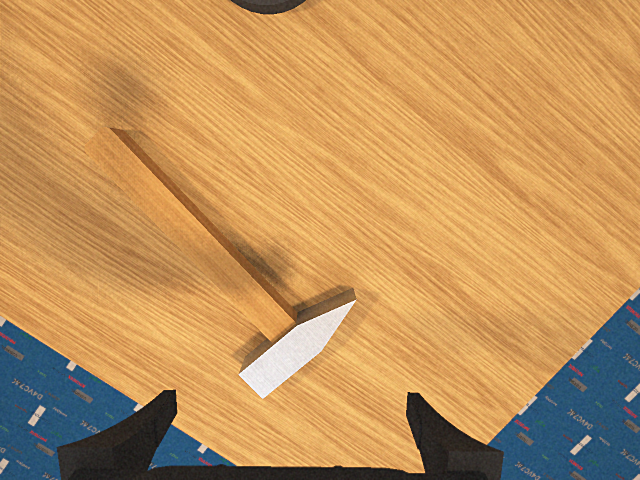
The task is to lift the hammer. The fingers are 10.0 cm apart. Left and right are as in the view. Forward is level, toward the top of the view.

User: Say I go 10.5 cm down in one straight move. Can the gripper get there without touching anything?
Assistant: Yes.
